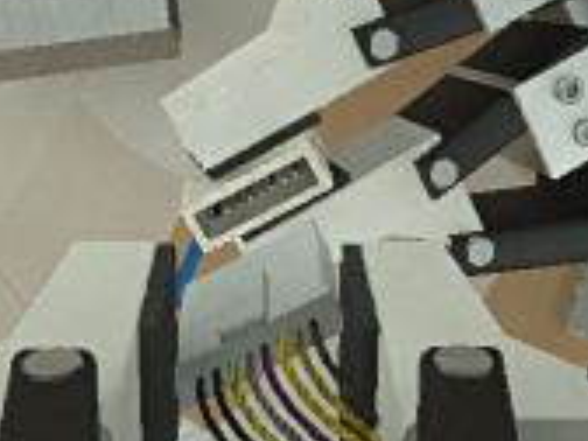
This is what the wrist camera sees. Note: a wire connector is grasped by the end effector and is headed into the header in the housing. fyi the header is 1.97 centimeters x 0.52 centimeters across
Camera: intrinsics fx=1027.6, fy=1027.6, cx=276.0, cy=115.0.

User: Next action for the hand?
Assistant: It's lined up and straight, so push it straight in.
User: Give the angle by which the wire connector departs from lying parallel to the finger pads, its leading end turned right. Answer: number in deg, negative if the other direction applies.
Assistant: 0
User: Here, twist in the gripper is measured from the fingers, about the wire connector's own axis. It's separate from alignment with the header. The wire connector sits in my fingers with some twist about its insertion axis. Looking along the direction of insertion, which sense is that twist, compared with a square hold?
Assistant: Counterclockwise
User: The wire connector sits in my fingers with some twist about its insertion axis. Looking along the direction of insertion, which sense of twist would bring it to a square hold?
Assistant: Clockwise
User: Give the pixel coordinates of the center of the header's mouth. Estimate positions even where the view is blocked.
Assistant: [256, 199]
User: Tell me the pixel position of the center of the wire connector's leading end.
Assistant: [257, 266]
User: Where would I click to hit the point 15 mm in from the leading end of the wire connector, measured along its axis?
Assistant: [256, 318]
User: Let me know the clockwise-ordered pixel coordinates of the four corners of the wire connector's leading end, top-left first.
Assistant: [185, 284], [313, 218], [329, 247], [202, 312]
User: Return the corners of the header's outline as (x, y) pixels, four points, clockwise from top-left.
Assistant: [191, 214], [304, 155], [320, 183], [208, 242]
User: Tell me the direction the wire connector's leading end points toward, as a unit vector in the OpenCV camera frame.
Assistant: [-0.01, -0.27, 0.96]
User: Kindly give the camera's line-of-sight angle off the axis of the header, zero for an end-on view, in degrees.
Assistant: 20
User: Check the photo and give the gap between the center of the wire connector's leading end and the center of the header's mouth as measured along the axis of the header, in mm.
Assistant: 24.8
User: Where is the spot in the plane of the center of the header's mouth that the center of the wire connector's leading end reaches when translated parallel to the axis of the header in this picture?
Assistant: [256, 199]
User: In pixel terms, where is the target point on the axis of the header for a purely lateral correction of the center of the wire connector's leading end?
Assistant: [256, 265]
